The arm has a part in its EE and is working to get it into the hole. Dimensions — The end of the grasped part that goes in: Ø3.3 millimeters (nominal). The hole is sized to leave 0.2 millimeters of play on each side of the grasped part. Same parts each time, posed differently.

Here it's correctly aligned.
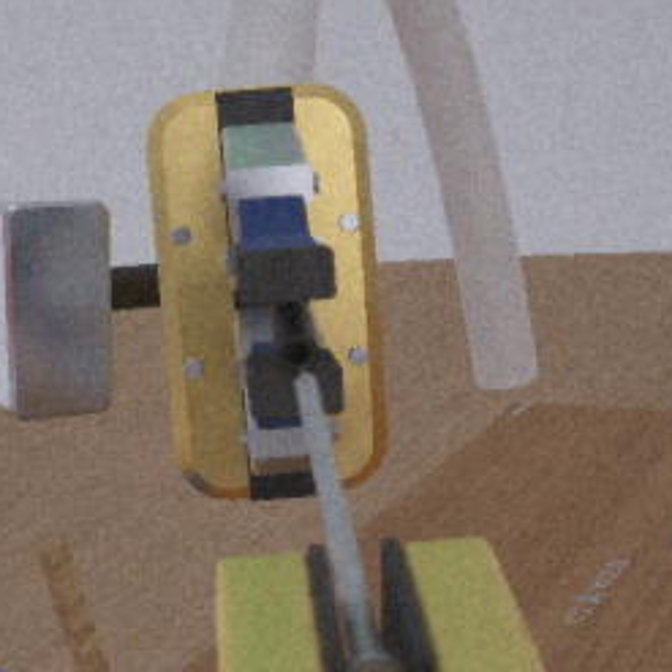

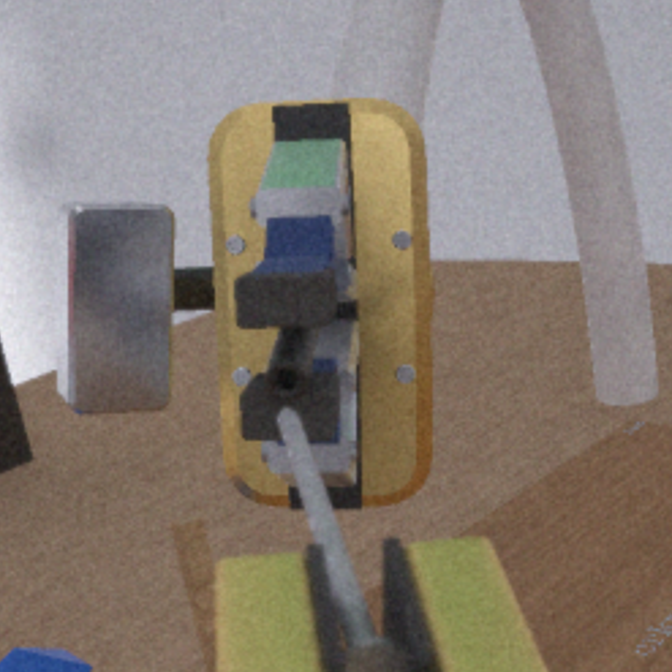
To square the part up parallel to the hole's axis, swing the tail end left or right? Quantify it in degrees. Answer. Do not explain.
10° left
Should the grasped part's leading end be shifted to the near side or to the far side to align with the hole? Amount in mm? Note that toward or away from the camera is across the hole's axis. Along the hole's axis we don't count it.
1 mm to the near side
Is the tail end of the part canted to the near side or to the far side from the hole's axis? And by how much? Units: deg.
9° to the near side
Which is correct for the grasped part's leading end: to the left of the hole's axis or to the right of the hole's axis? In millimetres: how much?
1 mm right
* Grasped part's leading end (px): (284, 409)
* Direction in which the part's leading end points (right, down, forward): [-0.03, -0.38, 0.92]

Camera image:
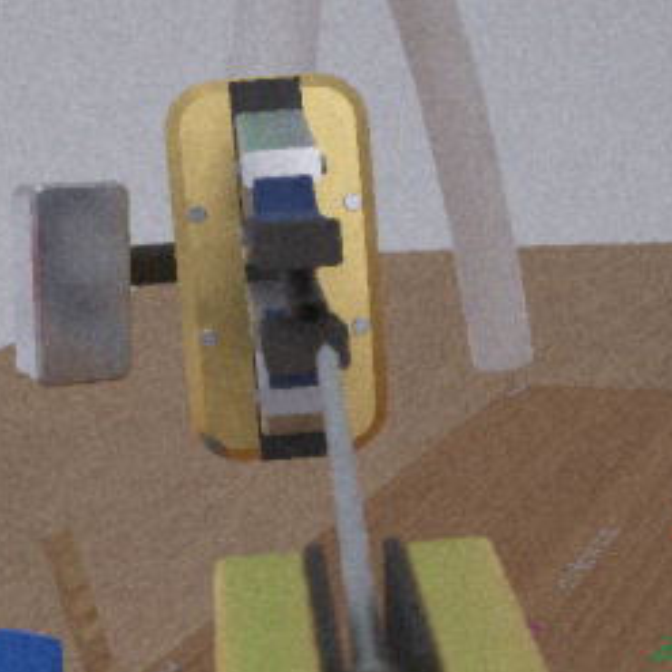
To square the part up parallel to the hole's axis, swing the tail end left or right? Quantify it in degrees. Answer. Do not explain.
3° right
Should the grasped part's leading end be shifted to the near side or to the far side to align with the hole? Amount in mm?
5 mm to the far side
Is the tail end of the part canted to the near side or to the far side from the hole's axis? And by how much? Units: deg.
3° to the far side
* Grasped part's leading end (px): (325, 345)
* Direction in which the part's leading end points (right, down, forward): [0.04, -0.53, 0.84]

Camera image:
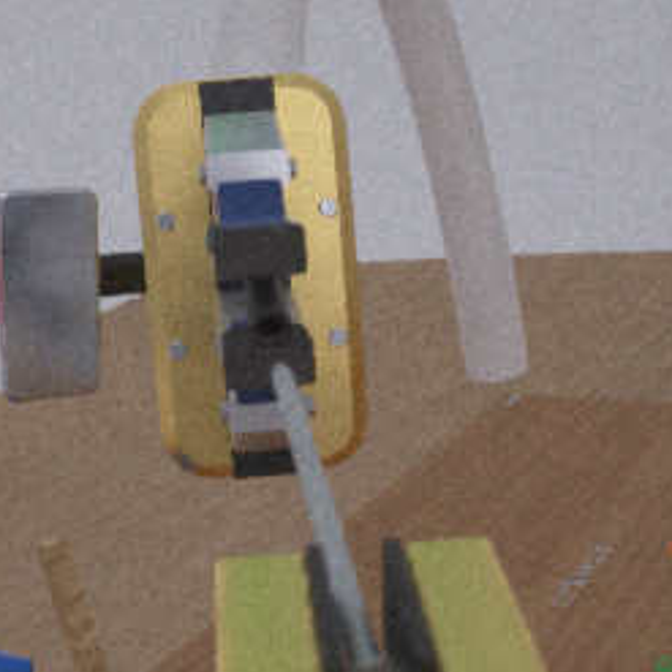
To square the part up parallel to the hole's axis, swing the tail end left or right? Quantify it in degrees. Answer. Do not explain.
3° left
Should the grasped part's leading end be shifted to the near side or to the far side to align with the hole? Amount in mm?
0 mm
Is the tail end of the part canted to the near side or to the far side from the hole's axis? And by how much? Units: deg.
2° to the far side
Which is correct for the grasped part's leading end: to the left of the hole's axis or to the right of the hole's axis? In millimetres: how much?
0 mm
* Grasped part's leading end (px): (278, 363)
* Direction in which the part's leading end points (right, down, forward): [-0.05, -0.49, 0.87]
